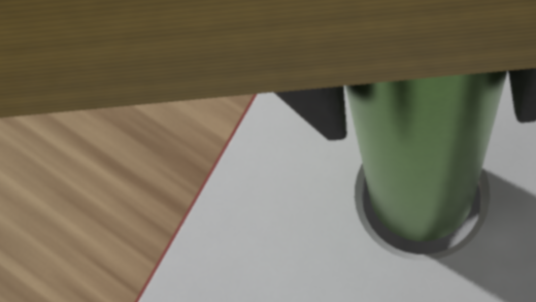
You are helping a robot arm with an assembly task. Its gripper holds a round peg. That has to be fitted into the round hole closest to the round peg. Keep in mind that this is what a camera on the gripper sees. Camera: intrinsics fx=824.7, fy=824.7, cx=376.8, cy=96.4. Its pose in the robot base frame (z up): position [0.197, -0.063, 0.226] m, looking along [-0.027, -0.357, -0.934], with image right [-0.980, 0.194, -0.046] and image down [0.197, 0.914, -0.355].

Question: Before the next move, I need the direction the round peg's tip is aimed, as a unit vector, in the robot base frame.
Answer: [0.00, 0.00, -1.00]
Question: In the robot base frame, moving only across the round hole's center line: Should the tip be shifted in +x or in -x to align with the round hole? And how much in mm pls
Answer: 0 mm
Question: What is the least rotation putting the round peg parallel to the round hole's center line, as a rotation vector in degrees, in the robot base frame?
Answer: [0, 0, 0]
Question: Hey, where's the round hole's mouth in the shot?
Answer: (421, 192)
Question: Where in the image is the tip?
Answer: (421, 189)
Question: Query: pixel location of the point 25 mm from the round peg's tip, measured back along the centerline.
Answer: (422, 153)
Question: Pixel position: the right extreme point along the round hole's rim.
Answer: (482, 191)
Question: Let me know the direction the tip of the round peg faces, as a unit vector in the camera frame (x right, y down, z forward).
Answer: [0.05, 0.35, 0.93]
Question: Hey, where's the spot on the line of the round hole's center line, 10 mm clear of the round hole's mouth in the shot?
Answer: (422, 179)
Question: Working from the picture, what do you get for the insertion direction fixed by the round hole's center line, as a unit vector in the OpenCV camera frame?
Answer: [0.05, 0.35, 0.93]
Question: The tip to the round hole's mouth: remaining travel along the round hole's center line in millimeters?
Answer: Unclear from nearly end-on: probably 0 to 7 mm. A side view would settle it.
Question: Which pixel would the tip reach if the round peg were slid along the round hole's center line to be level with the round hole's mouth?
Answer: (421, 192)
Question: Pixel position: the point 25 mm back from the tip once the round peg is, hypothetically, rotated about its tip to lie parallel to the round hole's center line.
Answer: (422, 153)
